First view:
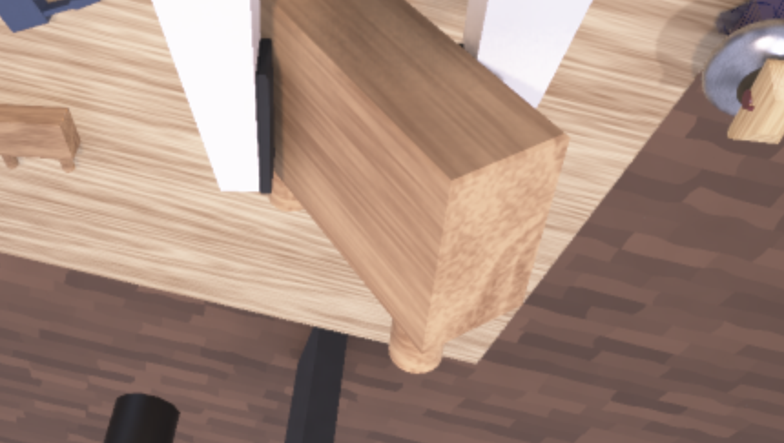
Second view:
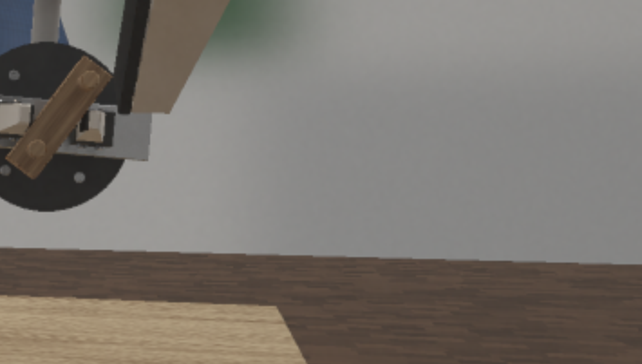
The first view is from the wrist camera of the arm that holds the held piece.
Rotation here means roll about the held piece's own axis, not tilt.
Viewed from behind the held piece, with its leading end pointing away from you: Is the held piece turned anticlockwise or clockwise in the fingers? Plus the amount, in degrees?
32 degrees anticlockwise
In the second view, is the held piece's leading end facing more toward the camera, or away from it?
toward
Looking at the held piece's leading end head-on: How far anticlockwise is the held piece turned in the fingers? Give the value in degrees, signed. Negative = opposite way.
-32
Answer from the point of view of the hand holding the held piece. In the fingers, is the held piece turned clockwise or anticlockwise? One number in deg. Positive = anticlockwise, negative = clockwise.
+32
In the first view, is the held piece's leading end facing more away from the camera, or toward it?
away
